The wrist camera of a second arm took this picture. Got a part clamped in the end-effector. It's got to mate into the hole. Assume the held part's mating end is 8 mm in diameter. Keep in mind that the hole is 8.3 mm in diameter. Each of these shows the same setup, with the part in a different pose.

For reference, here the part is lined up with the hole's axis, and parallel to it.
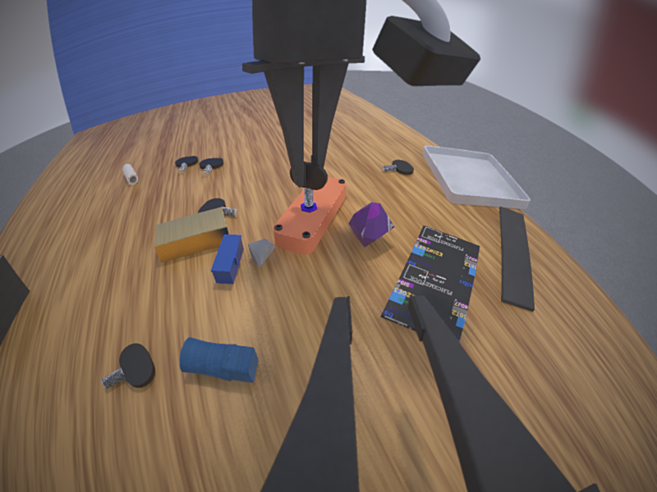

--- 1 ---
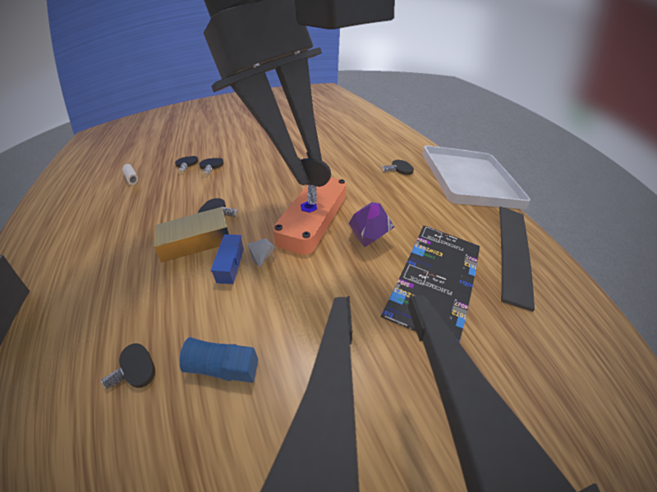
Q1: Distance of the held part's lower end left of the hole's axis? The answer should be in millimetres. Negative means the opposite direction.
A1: -3.2
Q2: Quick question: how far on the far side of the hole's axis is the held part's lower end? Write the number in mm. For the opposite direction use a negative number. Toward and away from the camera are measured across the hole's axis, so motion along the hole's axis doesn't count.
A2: 1.9
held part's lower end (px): (312, 202)
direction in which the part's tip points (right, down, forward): [-0.03, 0.79, 0.61]
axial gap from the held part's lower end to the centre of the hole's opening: 2.7 mm

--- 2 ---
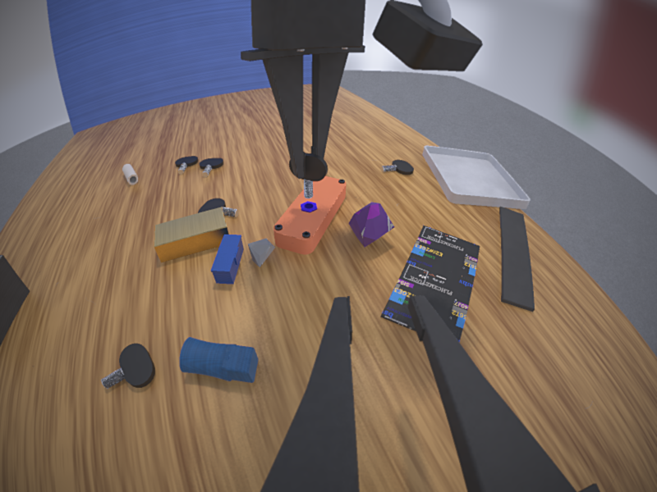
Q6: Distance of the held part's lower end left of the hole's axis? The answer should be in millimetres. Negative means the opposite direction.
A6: 0.1
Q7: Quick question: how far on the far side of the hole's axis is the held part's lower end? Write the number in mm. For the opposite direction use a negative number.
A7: -0.1
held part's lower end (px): (308, 196)
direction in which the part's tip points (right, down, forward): [-0.03, 0.74, 0.67]
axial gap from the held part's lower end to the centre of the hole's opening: 10.3 mm

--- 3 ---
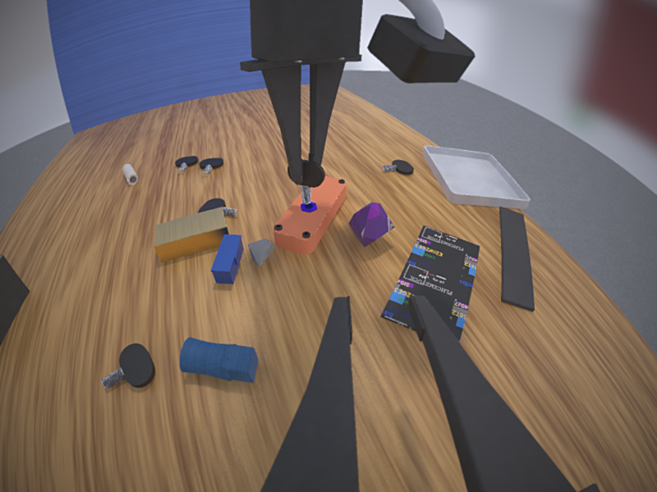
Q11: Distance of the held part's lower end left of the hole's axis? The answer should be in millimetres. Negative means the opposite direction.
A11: 2.0
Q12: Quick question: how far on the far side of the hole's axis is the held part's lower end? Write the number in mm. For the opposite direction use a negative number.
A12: 3.1
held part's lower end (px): (306, 201)
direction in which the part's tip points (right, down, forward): [-0.04, 0.74, 0.67]
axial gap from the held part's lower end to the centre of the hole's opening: 2.6 mm

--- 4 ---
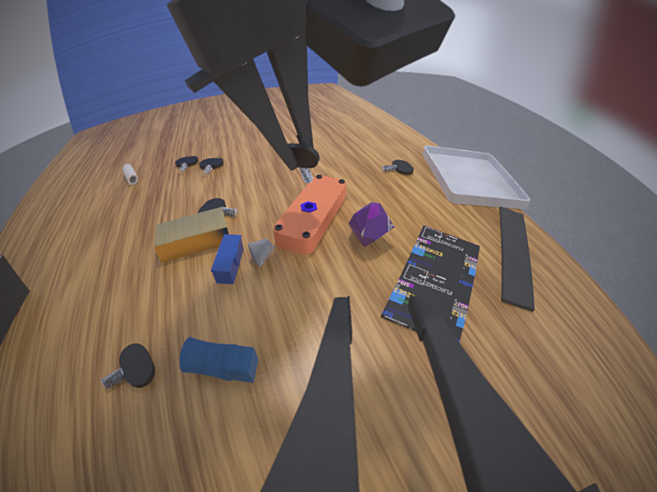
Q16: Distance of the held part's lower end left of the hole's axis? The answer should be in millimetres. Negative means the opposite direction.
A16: -0.1
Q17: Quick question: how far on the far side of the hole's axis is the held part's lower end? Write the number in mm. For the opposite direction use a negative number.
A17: 3.9
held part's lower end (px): (308, 180)
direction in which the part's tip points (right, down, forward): [0.19, 0.50, 0.85]
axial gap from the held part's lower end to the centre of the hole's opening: 24.5 mm

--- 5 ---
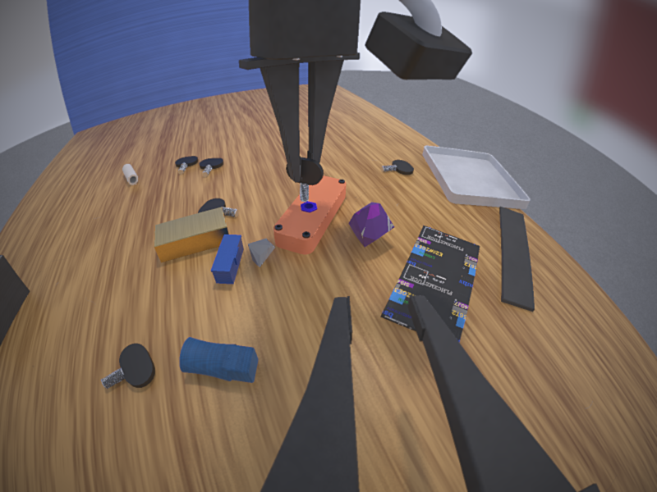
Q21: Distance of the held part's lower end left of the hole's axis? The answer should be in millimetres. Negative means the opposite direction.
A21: 3.9
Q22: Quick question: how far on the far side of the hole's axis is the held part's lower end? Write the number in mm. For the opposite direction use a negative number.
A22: 4.3
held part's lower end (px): (304, 199)
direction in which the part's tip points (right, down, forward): [-0.06, 0.75, 0.66]
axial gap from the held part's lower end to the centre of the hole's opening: 3.9 mm

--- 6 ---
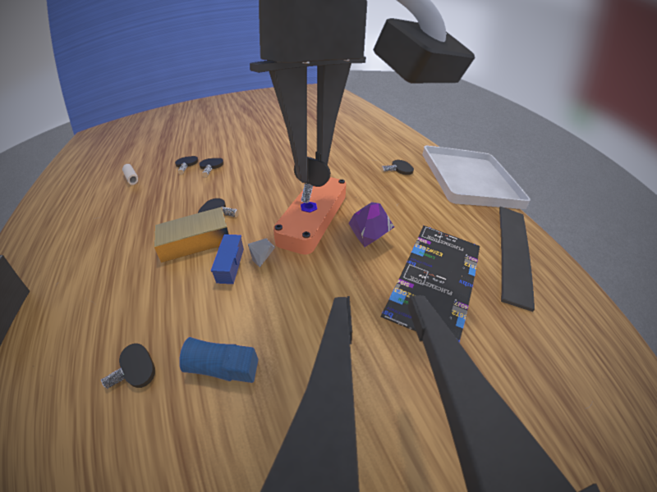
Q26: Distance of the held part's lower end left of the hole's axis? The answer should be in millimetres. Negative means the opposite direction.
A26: 3.3
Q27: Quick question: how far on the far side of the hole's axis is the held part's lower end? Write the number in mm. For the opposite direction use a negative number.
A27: 6.3
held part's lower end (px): (305, 201)
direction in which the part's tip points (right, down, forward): [-0.25, 0.81, 0.54]
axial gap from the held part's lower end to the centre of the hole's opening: 1.1 mm

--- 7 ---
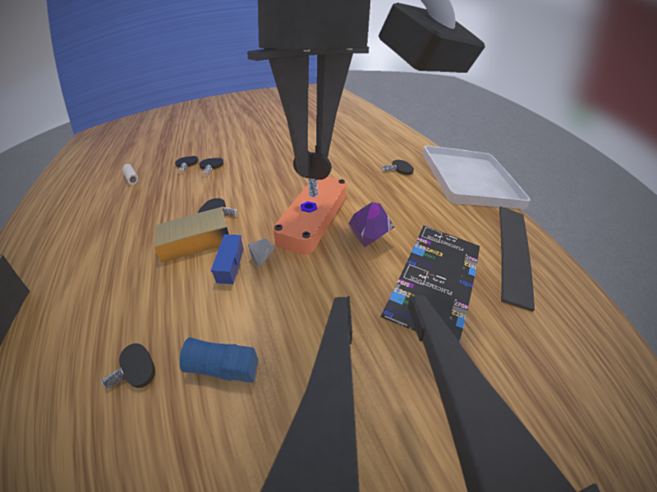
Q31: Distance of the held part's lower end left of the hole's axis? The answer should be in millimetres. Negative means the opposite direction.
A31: -4.1
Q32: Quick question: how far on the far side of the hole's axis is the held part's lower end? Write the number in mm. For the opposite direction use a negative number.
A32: 3.0
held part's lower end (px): (313, 195)
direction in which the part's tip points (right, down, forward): [0.00, 0.74, 0.67]
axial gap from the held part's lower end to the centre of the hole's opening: 9.7 mm
